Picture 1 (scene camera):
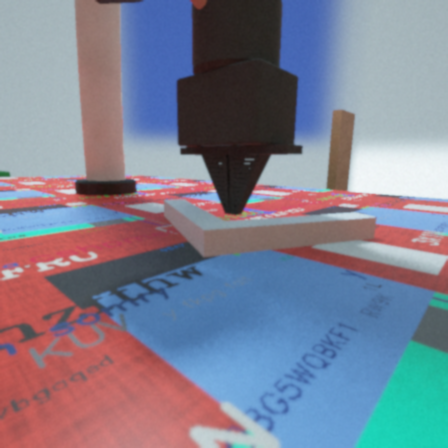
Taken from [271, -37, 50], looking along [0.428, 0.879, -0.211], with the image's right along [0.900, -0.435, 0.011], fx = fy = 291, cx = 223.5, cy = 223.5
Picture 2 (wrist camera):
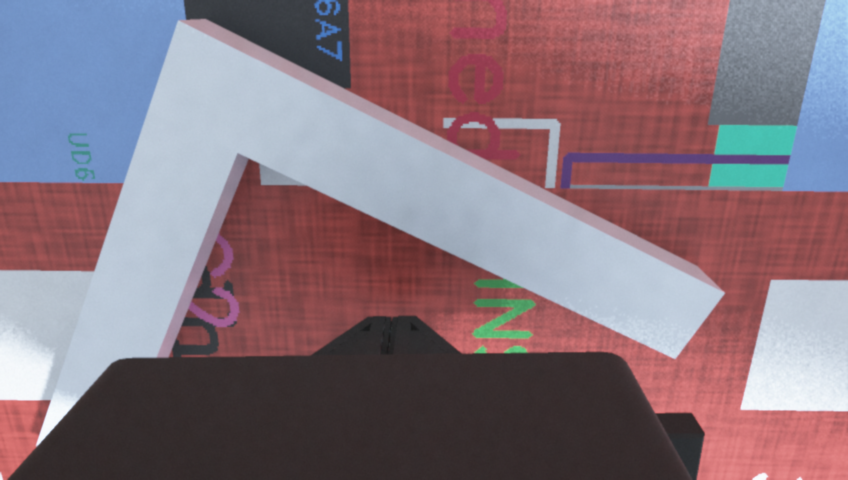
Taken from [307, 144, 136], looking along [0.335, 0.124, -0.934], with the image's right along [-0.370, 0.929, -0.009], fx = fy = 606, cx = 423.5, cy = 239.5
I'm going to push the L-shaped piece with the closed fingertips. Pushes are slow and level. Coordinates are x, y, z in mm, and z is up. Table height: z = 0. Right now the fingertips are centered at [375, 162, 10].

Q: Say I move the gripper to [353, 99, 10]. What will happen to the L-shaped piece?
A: It slides along with almost no turn.
